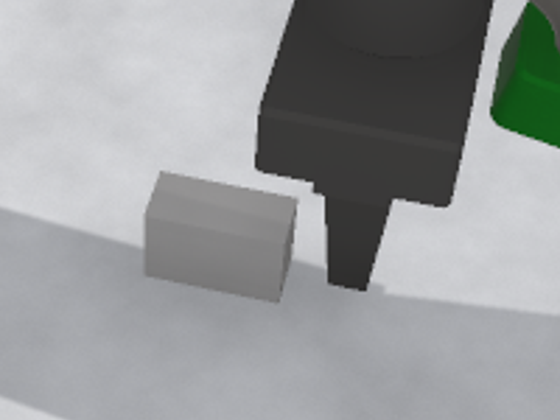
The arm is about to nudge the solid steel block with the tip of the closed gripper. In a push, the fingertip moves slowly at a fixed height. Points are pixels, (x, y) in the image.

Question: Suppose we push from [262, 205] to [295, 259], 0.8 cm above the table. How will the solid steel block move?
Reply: It slides, and turns clockwise by about 30° (seen from above).
